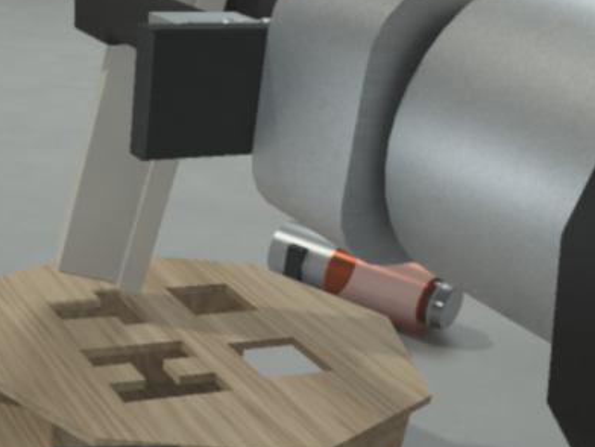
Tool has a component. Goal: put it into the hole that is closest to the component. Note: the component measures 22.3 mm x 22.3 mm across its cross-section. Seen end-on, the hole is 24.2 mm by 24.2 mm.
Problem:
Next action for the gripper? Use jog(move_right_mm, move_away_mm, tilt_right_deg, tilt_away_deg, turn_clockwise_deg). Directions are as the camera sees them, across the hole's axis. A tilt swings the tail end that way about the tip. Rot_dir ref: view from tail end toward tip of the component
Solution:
jog(1.3, -2.7, -10, -4, -14)
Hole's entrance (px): (96, 307)
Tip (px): (94, 275)
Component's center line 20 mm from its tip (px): (113, 204)
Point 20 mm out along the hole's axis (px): (102, 238)
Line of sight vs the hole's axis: 68°
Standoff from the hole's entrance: 8.4 mm
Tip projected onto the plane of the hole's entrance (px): (92, 303)
